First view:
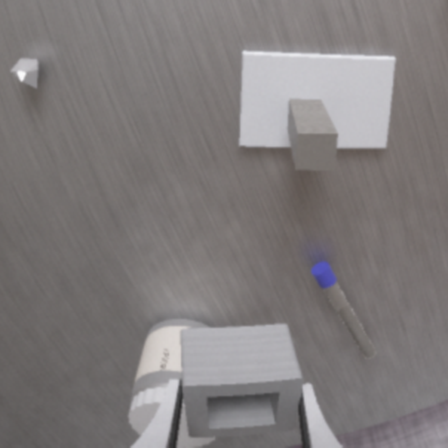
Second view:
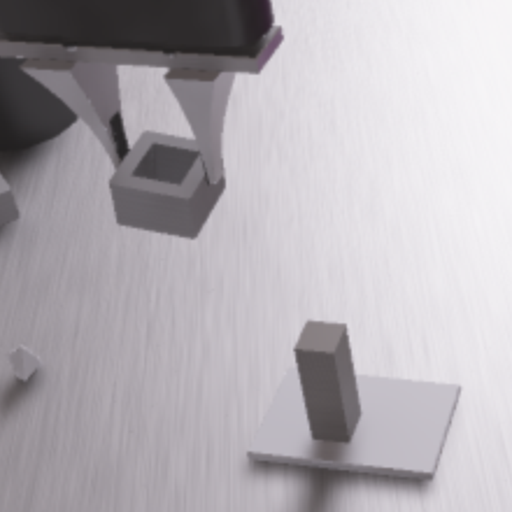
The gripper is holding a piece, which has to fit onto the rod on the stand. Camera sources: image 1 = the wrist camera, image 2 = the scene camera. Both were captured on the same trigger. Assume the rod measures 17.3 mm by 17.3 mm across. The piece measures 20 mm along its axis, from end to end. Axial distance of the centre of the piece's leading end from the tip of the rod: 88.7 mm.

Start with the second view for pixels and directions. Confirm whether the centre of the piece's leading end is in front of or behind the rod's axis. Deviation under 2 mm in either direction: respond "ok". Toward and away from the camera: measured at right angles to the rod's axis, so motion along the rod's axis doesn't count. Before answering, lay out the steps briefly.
The second view: leading end at (172, 204), rod at (320, 336)
The first view: leading end at (234, 357), rod at (316, 152)
Let g be the gap along the axis, d the offset away from the second view's camera, and s the offset to the right in the second view
s ≈ -42.9 mm
In the second view it looks 56.4 mm out along the axis: 0.74 g + 0.67 d + 0.04 s = 56.4
In the first view it looks 51.6 mm out along the axis: 0.4 g - 0.91 d - 0.13 s = 51.6
Solving: g = 88.9 mm, d = -11.5 mm
Answer: In front
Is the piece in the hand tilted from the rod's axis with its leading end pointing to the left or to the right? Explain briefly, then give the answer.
Leading end at (172, 204)
10 mm back along its center line: (169, 184)
If it were straight, that would be at (166, 182)
The difference has a component of 2.2 px to the right
At about 2.98 px/mm, that's 2.2 / 2.98 = 0.7 mm
Its back end leans asin(0.7 / 10) = 4° that way, so its leading end points to the left
Answer: Left
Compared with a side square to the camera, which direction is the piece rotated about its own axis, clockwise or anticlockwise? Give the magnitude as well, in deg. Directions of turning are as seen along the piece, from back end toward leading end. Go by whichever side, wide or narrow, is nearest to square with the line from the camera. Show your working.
Across its leading end, its midline runs from (133, 197) to (211, 212)
Square to the camera, that would run from (130, 211) to (214, 198)
So it's rolled about 29° clockwise
Answer: 29 degrees clockwise
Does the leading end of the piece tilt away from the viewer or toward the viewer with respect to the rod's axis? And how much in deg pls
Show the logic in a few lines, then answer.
Leading end at (172, 204)
10 mm back along its center line: (169, 184)
If it were straight, that would be at (166, 182)
The difference has a component of 2.2 px toward the viewer
At about 1.59 px/mm, that's 2.2 / 1.59 = 1.4 mm
Its back end leans asin(1.4 / 10) = 8° that way, so its leading end points away from the viewer
Answer: 8 degrees away
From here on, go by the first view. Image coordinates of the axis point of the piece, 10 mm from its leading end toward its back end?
(238, 383)
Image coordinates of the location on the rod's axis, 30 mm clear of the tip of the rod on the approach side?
(326, 182)
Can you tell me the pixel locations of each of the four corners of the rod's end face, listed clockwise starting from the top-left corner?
(297, 133), (338, 133), (334, 170), (295, 170)
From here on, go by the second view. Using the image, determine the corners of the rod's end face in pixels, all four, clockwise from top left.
(307, 320), (346, 323), (333, 352), (293, 348)
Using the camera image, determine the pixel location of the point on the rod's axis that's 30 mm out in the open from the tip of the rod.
(310, 281)
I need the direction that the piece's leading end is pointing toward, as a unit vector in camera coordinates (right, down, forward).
[-0.09, 0.76, 0.65]
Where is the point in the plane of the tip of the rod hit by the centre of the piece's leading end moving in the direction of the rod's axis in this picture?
(218, 382)
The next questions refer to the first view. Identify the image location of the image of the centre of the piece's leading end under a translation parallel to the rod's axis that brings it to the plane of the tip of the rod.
(240, 212)
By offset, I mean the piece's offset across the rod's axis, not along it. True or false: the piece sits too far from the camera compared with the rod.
True
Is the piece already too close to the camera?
No
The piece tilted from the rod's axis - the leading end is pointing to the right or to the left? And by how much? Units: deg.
7 degrees left
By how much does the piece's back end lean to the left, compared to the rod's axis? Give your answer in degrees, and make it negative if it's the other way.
-7
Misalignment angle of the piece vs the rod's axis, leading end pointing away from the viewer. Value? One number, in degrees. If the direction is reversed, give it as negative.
-6
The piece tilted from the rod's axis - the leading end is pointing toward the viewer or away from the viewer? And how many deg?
6 degrees toward
